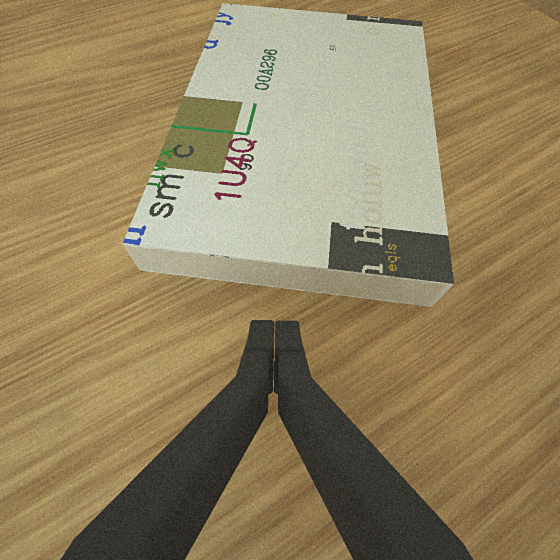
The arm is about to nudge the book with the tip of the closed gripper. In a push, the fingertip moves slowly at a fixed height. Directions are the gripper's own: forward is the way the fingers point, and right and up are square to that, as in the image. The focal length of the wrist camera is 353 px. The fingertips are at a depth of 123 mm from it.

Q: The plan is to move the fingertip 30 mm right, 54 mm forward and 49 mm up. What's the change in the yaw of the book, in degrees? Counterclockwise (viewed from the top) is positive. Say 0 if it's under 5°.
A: 11

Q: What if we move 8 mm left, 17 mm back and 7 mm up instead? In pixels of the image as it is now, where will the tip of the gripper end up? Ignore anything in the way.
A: [247, 347]

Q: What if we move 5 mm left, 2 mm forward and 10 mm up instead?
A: [259, 313]

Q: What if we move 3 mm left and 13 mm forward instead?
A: [267, 324]

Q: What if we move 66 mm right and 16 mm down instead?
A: [454, 382]

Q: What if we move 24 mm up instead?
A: [275, 275]
